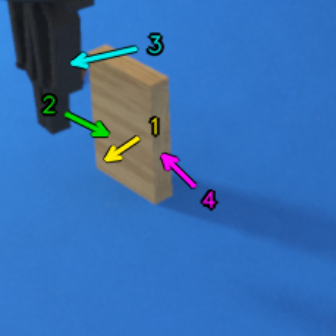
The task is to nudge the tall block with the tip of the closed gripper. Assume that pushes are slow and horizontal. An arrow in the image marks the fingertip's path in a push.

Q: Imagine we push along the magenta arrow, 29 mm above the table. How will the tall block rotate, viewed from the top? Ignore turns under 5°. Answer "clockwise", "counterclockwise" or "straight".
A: counterclockwise
